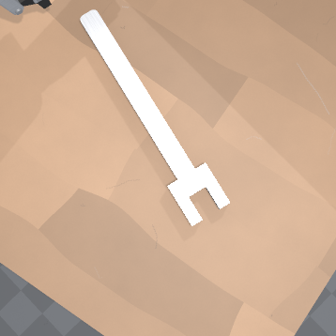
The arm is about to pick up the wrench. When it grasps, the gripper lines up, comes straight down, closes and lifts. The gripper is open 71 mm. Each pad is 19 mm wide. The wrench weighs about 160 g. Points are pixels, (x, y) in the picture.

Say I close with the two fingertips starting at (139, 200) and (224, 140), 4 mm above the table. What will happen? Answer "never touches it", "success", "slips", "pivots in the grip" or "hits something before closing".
success
